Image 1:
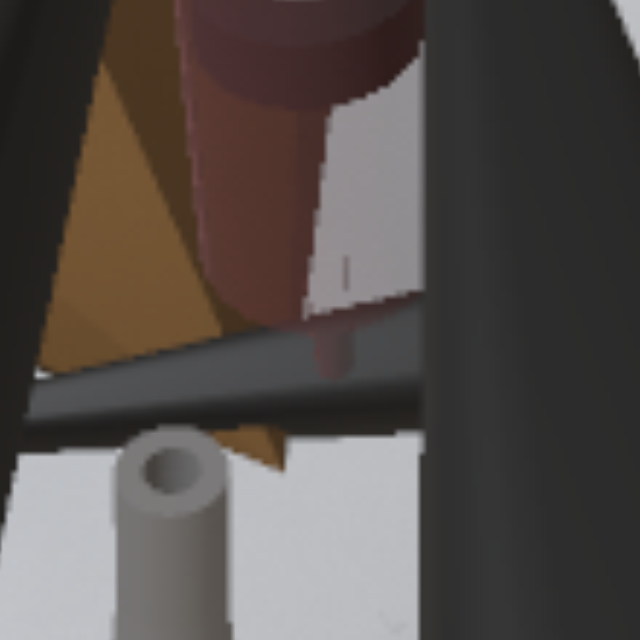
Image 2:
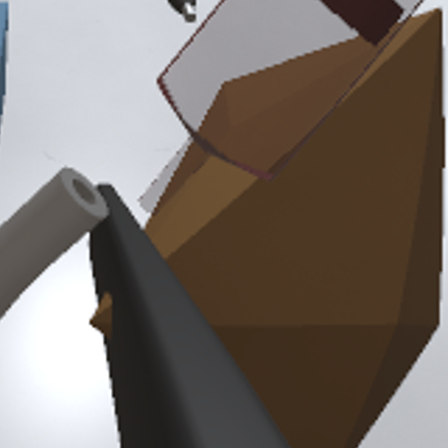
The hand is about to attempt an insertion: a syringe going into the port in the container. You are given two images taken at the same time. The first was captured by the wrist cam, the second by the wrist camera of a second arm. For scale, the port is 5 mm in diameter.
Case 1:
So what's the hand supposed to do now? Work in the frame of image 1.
Swing the syringe's rear end 4° right and 5° away from the camera, pivoting on its tip. Shift the syringe 13.6 mm left and 1.5 mm toward the camera. Then slide it straight in.
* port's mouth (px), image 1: (172, 470)
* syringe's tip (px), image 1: (334, 365)
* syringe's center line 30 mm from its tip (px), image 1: (312, 85)
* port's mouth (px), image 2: (84, 192)
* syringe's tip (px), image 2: (146, 207)
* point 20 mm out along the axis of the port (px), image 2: (180, 102)
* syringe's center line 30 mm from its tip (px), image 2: (293, 35)
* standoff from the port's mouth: 9.5 mm
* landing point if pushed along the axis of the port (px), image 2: (97, 250)
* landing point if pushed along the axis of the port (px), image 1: (331, 455)

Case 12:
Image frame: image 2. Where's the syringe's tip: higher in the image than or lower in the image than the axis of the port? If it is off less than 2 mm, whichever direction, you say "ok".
lower

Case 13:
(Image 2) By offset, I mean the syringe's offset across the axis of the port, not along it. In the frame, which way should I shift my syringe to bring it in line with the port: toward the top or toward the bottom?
top
